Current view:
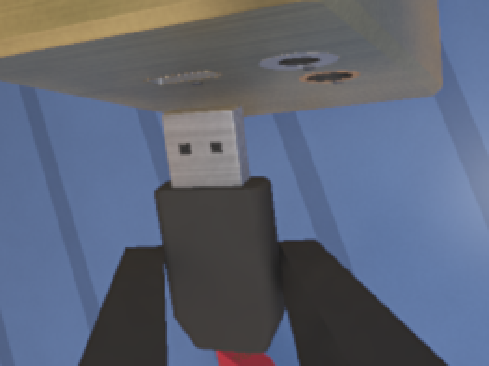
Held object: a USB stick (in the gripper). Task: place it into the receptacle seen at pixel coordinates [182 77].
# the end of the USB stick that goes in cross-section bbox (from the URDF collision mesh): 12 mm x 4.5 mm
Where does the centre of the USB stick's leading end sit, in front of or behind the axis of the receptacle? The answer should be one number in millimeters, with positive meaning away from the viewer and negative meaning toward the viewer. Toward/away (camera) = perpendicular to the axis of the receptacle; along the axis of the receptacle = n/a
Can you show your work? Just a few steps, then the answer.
Leading end at [201, 109], receptacle at [182, 77]
Gap along the axis ≈ 7.7 mm
Pushed straight in, it lands at [198, 60]
Its miss has a component of 16.9 px toward the viewer
Scale that way ≈ 1.2 px/mm
Offset = 16.9 / 1.2 = 14.1 mm
Final answer: -14.1
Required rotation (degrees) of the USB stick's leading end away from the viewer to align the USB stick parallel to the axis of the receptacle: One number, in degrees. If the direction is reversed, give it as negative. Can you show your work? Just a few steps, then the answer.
If it were straight, the USB stick would be seen about 82° from end-on
It's seen about 99° from end-on
Its tail end leans 99 - 82 = 17° away from the viewer, so its leading end points toward the viewer
Final answer: 17
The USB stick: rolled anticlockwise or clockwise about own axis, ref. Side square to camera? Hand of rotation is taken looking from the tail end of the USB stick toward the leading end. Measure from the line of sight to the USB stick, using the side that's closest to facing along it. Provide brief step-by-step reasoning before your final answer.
Across its leading end, its midline runs from [166, 111] to [237, 106]
Square to the camera, that would run from [162, 114] to [239, 104]
So it's rolled about 23° anticlockwise
Final answer: anticlockwise
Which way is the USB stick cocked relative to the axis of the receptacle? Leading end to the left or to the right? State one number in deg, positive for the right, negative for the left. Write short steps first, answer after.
Leading end at [201, 109]
30 mm back along its center line: [225, 287]
If it were straight, that would be at [209, 303]
The difference has a component of 17.7 px to the right
At about 6.26 px/mm, that's 17.7 / 6.26 = 2.8 mm
Its tail end leans asin(2.8 / 30) = 5° that way, so its leading end points to the left
Final answer: -5
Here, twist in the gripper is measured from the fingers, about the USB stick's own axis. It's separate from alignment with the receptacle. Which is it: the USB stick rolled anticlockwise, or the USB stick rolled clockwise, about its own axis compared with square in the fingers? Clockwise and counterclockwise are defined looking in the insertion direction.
anticlockwise
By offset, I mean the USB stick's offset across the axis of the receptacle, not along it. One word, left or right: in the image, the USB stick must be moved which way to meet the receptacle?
left
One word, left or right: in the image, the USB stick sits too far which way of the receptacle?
right
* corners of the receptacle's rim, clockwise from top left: [144, 80], [208, 70], [221, 75], [159, 84]
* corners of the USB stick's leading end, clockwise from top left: [160, 114], [172, 109], [242, 103], [232, 109]
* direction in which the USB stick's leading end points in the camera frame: [-0.14, -0.96, -0.25]
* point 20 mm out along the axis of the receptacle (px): [187, 191]
